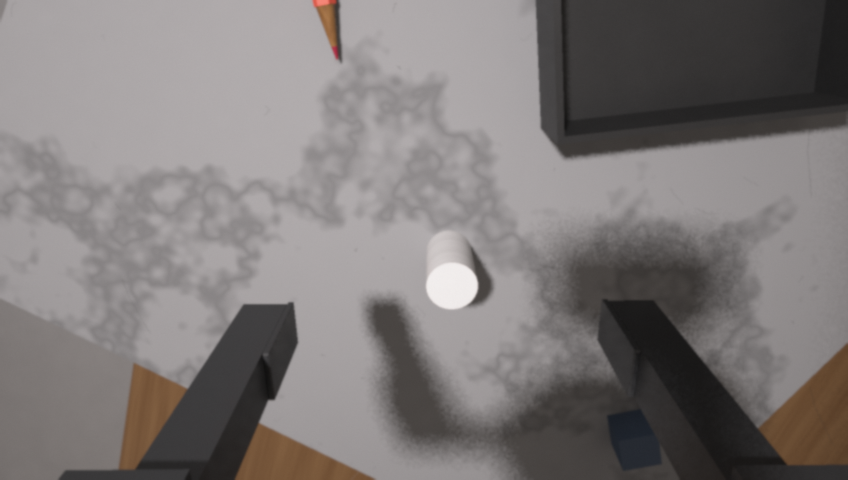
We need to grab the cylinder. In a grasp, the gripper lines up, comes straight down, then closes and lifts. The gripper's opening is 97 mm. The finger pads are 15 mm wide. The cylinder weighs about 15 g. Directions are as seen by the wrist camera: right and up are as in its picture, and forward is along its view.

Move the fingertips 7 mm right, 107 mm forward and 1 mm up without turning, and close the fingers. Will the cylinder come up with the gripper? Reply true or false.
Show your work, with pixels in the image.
Open fingertips: (357, 289) and (546, 287)
Their height above the table: 11 mm
Way in: clear.
The fingers overlap it by 31 mm from their tips.
They only catch its edge, so the first finger pushes it aside.
Answer: false
